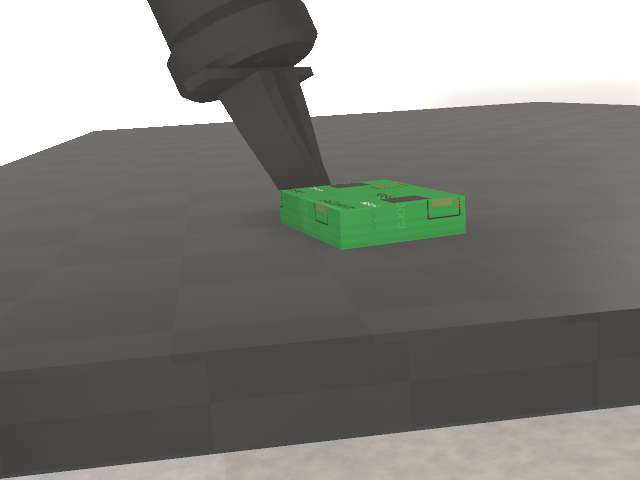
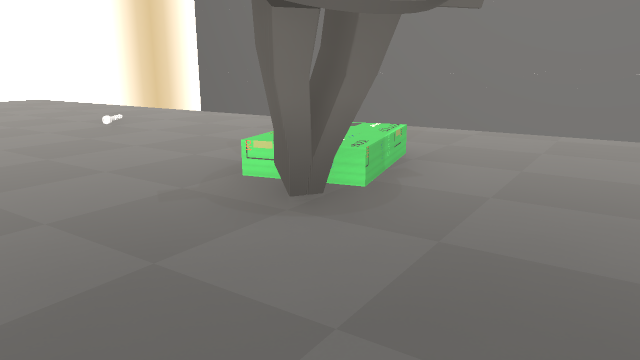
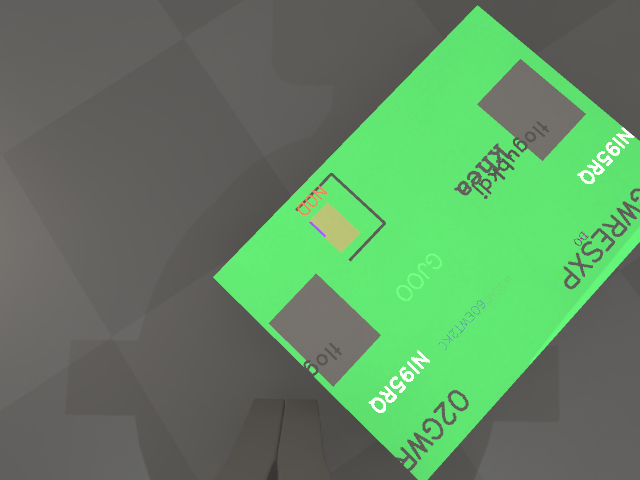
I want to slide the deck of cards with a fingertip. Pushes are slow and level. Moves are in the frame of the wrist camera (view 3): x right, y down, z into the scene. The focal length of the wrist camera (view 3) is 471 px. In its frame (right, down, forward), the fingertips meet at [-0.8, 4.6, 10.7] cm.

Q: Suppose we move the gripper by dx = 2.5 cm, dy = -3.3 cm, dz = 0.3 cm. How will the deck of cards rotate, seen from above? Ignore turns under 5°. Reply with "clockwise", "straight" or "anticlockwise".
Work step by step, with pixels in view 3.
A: The push goes from [286, 442] to [396, 294].
In view 3, it goes mostly up.
The center of mass is at [442, 235].
The push's line passes through the center of mass.
Pushing up, through the center of mass, slides it with almost no turn.
Answer: straight
